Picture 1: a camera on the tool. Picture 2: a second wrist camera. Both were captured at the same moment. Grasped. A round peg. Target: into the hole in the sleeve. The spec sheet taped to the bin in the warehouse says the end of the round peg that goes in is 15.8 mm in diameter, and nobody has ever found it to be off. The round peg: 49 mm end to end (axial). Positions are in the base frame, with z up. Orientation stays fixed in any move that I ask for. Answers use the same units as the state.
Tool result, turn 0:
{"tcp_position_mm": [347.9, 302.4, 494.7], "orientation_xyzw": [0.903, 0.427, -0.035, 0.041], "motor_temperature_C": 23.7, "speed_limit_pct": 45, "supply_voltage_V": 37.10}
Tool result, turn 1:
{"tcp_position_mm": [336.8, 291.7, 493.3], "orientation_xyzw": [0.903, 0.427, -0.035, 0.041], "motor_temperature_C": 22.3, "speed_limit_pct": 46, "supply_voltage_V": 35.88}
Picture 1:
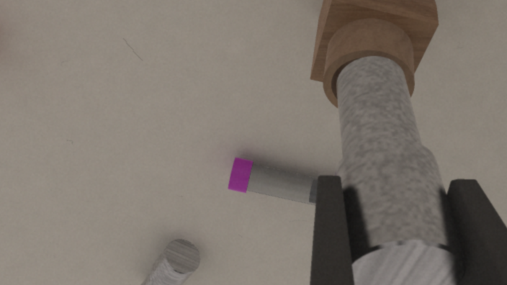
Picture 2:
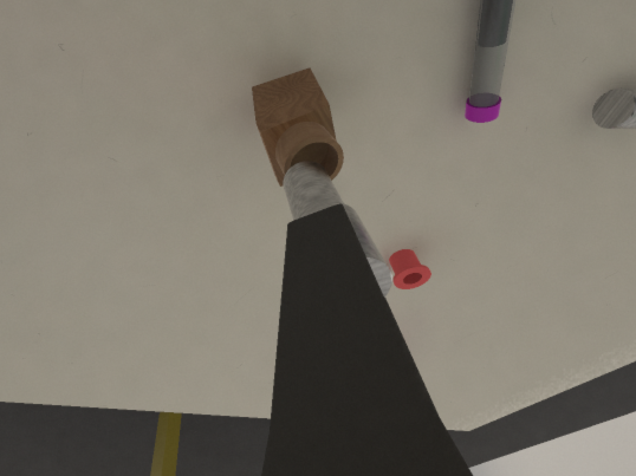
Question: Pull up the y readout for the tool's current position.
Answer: 291.7 mm
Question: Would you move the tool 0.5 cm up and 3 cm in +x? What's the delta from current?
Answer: [30.0, 0.0, 5.0]
